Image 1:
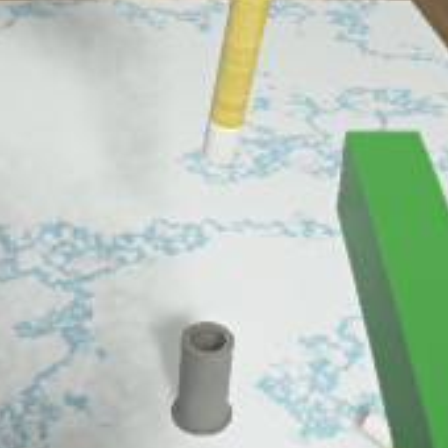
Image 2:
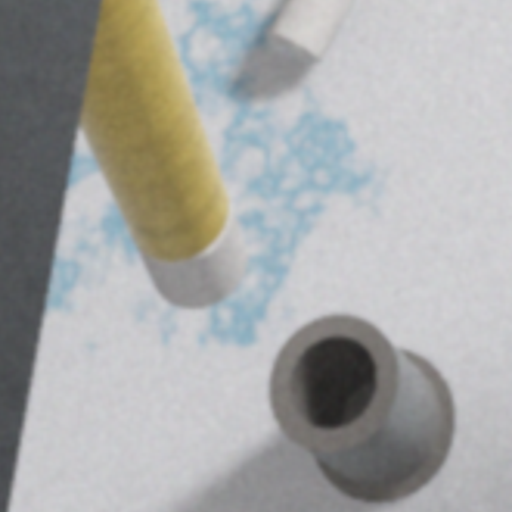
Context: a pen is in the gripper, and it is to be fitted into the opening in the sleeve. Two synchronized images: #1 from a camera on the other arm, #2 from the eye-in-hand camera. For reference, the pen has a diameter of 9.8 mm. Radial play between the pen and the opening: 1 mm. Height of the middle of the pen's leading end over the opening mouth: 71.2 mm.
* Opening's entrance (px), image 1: [207, 339]
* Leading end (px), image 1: [218, 156]
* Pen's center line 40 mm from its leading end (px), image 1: [242, 38]
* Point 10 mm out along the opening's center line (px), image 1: [209, 316]
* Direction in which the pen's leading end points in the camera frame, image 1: [-0.12, 0.73, 0.68]
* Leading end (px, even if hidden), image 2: [201, 266]
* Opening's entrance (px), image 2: [333, 381]
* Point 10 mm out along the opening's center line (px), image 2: [317, 368]
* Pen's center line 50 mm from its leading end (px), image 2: [109, 43]
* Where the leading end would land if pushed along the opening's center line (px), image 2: [343, 386]
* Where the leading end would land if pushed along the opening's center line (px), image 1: [204, 341]
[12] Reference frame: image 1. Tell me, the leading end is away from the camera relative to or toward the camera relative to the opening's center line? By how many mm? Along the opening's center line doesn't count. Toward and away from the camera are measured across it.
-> Toward, 1.0 mm
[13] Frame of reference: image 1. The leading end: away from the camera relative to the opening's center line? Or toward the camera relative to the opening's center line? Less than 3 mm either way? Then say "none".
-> none
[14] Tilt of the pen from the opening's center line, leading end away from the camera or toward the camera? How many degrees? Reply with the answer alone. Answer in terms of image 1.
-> Away, 8°
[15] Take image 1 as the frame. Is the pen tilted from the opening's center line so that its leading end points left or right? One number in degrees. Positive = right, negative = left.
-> -6
